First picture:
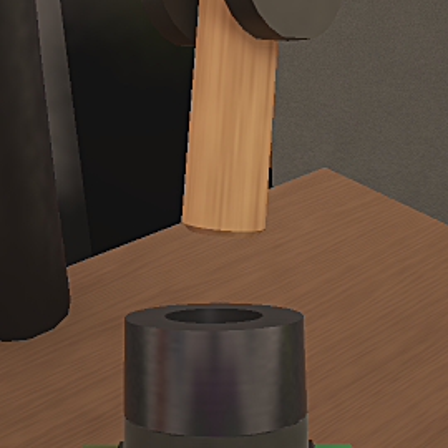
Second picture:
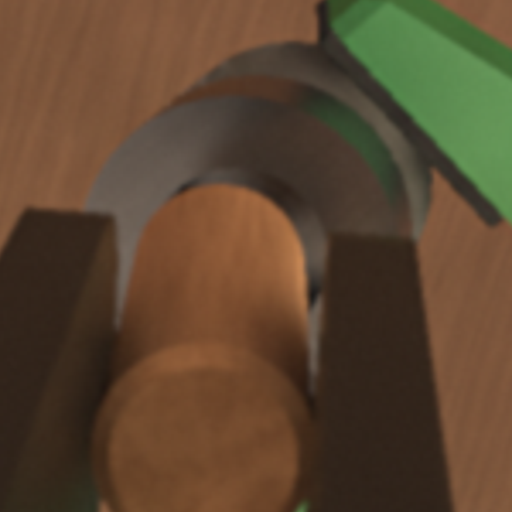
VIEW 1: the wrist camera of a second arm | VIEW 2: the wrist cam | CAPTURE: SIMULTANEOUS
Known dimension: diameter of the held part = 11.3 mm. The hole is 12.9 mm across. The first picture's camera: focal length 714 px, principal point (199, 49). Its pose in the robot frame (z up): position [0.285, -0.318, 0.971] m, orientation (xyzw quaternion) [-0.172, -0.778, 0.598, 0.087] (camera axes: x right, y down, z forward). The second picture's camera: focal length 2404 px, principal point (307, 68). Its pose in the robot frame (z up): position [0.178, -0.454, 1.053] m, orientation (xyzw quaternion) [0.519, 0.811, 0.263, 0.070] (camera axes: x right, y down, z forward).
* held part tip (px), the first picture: (222, 231)
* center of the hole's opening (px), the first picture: (213, 315)
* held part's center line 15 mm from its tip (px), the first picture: (230, 120)
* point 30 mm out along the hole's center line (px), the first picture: (210, 88)
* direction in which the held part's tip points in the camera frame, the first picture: [-0.08, 0.99, -0.10]
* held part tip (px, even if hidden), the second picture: (219, 264)
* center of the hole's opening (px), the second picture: (237, 256)
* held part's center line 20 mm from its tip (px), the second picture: (212, 342)
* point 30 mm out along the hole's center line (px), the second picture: (161, 361)
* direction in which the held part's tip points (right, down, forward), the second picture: [-0.02, -0.15, 0.99]
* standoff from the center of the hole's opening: 10.6 mm
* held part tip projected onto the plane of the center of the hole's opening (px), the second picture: (242, 233)
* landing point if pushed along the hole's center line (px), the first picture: (224, 314)

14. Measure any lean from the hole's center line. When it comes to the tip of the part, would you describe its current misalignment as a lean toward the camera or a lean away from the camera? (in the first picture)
Away

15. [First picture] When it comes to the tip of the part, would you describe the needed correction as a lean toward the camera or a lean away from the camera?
Toward

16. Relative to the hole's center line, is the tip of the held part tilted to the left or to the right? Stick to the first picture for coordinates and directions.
left

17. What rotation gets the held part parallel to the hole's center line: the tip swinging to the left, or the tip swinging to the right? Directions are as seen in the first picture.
right

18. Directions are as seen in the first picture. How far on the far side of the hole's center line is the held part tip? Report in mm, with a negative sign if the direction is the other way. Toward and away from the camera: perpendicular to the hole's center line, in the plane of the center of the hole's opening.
1.0

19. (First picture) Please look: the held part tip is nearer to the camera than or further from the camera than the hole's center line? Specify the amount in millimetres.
1.0 mm further
